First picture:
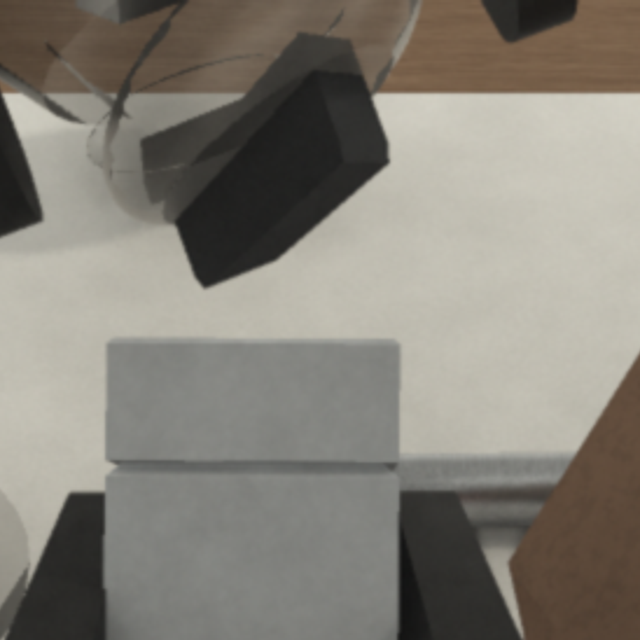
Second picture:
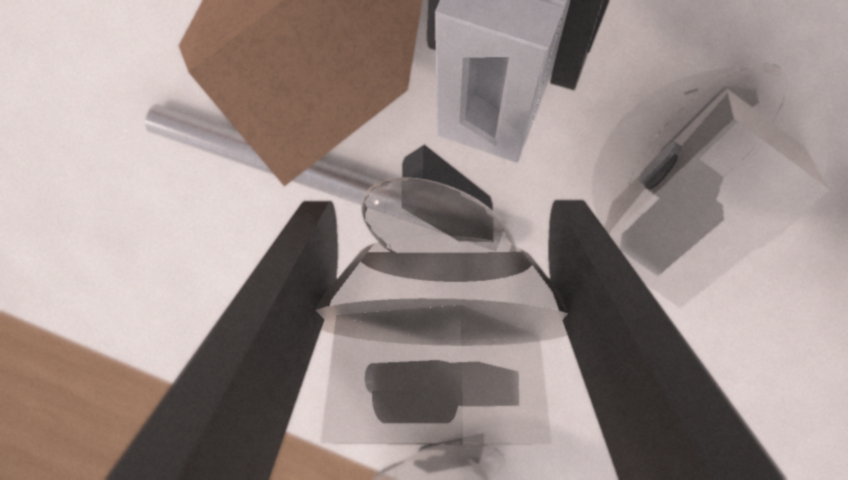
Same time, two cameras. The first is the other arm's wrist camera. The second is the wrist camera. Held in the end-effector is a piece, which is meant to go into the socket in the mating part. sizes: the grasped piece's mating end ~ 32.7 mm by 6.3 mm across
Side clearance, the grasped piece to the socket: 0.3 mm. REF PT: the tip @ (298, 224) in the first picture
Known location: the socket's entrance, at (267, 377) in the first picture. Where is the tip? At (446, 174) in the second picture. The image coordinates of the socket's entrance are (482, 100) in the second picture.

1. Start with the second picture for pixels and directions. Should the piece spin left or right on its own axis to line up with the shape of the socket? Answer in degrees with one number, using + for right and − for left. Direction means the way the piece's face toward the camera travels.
25

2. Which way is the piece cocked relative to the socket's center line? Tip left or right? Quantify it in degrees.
left, 21 degrees

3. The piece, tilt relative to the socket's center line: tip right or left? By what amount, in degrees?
left, 21 degrees

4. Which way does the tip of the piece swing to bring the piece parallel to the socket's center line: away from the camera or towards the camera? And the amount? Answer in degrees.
towards, 2 degrees

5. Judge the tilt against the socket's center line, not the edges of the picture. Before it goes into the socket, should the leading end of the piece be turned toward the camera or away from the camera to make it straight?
toward

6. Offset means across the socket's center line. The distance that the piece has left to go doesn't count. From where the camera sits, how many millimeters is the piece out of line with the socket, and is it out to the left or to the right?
1.1 mm, to the left

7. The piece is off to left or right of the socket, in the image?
Left

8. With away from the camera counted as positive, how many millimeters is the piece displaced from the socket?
8.1 mm
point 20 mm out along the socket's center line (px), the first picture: (270, 122)
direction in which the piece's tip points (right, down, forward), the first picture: [0.34, 0.94, -0.02]
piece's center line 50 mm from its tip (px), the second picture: (447, 440)
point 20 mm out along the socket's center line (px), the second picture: (445, 194)
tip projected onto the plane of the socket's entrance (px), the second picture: (470, 115)
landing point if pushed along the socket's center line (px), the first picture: (296, 387)

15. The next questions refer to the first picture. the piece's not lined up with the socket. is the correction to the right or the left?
to the left

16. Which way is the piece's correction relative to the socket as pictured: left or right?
Left
